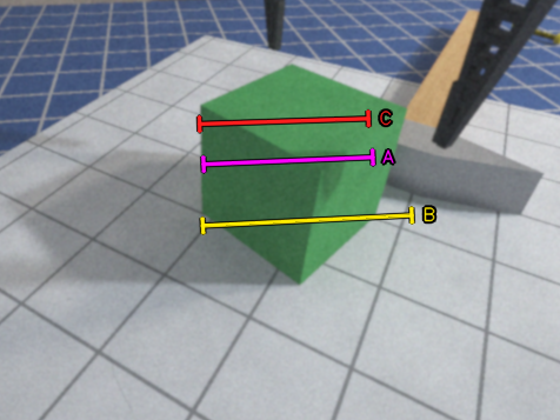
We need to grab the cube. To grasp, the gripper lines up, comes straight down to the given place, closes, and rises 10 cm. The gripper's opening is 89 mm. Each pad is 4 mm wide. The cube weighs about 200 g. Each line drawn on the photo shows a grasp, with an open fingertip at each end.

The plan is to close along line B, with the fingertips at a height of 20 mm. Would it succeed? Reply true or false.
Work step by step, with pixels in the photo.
Open fingertips: (202, 225) and (411, 215)
Way in: clear.
The fingers overlap it by 40 mm from their tips.
They meet a corner or a slope.
That's too steep for friction to hold.
Answer: false
